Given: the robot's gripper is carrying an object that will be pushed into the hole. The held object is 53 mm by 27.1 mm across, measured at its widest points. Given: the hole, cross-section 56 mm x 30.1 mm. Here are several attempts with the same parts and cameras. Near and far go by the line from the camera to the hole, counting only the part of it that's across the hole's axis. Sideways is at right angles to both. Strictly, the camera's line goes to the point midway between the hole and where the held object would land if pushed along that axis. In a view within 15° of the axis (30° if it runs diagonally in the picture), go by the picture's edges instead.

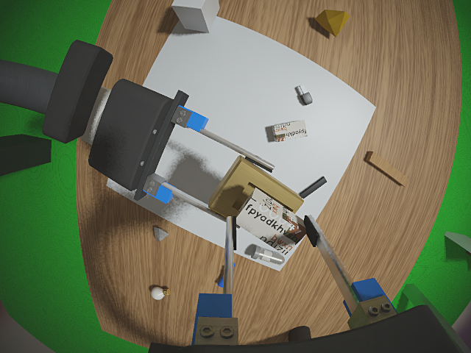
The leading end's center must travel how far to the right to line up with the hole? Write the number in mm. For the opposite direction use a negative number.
-4
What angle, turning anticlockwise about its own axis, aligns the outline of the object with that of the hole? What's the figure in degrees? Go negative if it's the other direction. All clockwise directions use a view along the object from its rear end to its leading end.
-2
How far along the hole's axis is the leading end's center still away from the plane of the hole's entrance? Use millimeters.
24 mm

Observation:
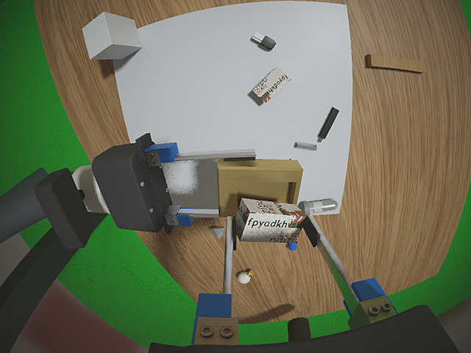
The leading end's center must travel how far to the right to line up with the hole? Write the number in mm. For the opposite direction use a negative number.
4
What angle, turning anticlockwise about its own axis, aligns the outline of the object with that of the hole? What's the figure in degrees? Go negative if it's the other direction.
16
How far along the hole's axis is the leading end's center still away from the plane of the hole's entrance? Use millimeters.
26 mm

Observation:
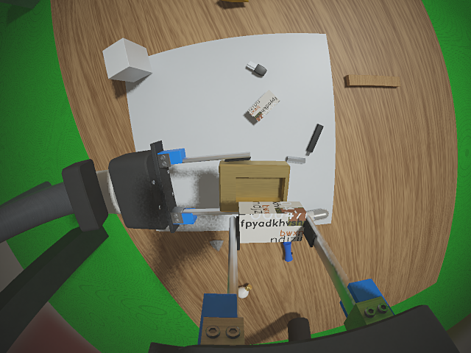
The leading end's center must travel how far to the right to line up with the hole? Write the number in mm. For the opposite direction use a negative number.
0
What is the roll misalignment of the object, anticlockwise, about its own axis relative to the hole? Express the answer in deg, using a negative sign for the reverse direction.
0
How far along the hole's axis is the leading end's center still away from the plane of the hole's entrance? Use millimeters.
Can't tell exactly from this far: roughly 43 to 68 mm. A closer look would help.

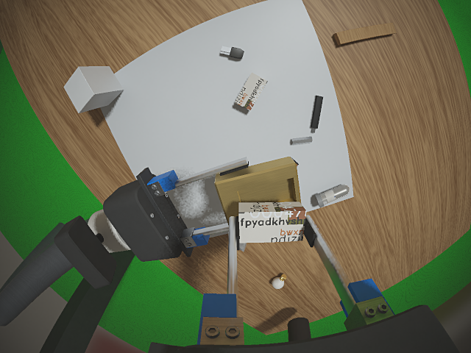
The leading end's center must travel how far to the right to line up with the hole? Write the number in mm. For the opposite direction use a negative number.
5
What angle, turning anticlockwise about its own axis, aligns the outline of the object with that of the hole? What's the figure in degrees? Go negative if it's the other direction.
14
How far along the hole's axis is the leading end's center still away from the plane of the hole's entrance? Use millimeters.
28 mm
